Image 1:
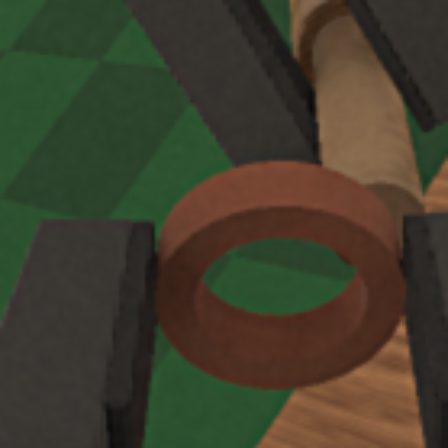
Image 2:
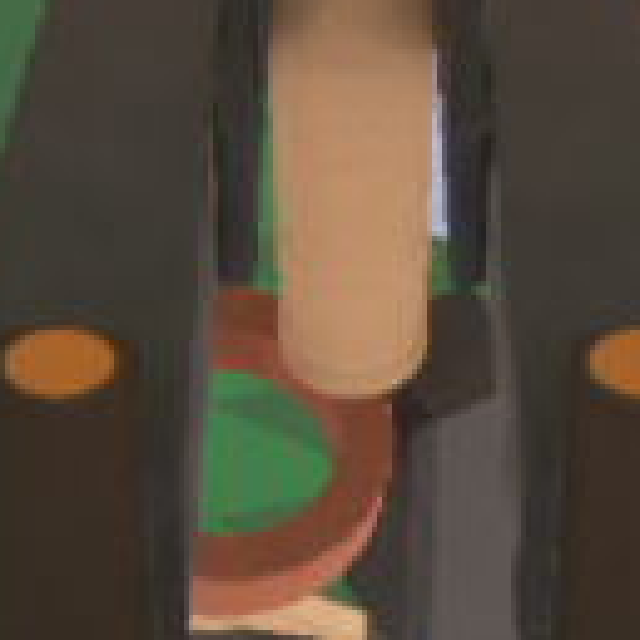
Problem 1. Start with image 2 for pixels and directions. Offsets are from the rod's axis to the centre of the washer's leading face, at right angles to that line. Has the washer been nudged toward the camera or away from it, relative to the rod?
Toward it
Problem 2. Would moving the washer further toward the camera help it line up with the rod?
No
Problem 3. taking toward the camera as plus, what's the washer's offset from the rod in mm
+4.2 mm
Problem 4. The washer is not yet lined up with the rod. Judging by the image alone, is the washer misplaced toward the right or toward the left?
Toward the left
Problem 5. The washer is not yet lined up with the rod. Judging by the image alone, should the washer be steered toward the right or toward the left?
Toward the right
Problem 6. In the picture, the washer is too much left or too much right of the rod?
Too much left
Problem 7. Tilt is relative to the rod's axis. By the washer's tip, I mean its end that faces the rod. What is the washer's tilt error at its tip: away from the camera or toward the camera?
The tip is off by 12° toward the camera.
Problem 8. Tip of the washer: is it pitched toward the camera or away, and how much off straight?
Toward, 12°
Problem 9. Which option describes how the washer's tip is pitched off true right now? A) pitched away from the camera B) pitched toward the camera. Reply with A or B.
B
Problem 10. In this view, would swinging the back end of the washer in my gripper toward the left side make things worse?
Yes
